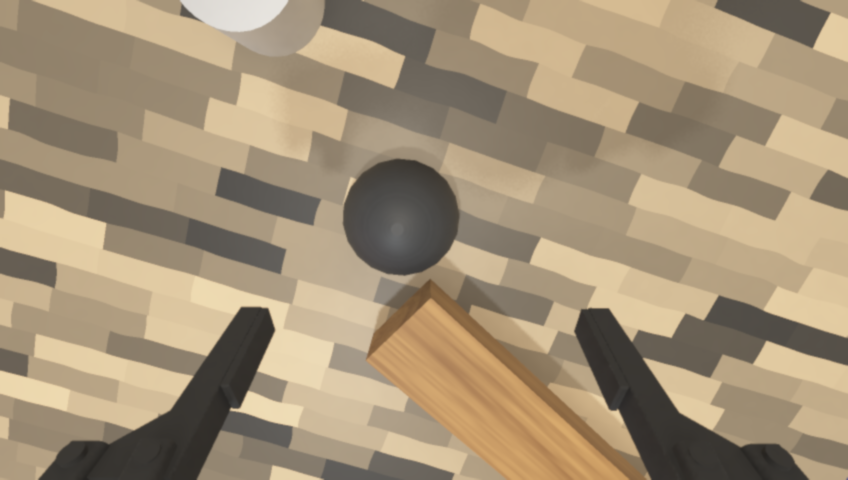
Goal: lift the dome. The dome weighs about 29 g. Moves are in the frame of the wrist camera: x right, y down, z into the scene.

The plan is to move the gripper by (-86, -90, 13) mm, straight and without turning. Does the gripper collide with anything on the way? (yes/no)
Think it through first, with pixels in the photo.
Path of the gripper's tip: (424, 318) to (173, 48)
Height above the table: 74 mm to 41 mm
Nothing is in the way.
Answer: no

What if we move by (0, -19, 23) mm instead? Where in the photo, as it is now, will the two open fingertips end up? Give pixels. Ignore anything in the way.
(298, 253) and (550, 254)
